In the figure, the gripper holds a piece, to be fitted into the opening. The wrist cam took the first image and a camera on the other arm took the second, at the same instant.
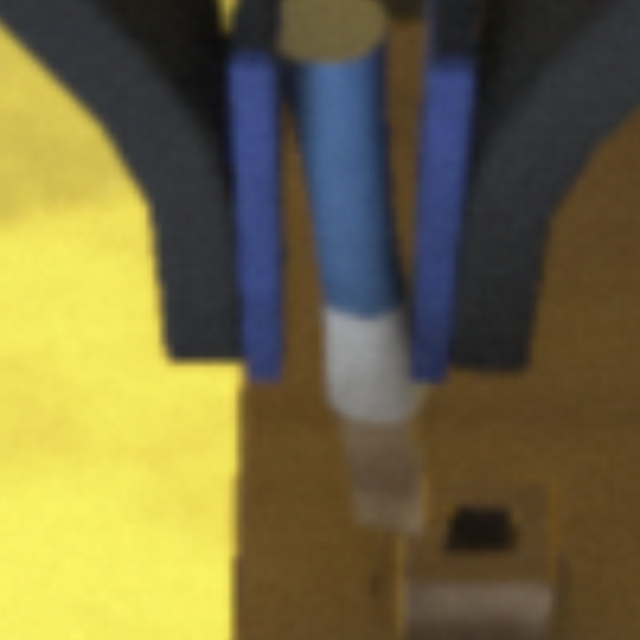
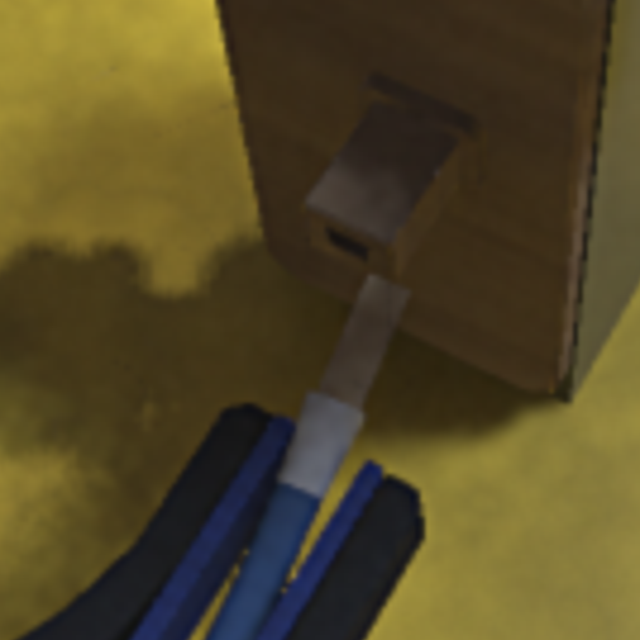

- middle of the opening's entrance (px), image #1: (481, 529)
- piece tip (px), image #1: (395, 512)
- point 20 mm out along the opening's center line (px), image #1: (500, 395)
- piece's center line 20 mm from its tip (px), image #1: (368, 322)
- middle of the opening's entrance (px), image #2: (347, 245)
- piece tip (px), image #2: (388, 285)
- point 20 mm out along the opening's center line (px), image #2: (244, 397)
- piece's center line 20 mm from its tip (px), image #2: (311, 463)
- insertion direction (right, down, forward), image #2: [0.48, -0.76, 0.44]
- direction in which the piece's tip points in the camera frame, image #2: [0.37, -0.89, 0.29]
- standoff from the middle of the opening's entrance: 2.0 mm
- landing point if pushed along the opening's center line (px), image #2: (398, 270)
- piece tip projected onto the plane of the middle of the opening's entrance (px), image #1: (394, 524)
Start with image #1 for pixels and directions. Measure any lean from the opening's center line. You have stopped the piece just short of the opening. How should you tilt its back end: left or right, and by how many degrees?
Right, 7°
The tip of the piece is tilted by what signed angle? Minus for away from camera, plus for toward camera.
+10°
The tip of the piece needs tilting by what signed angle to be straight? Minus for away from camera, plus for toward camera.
-10°
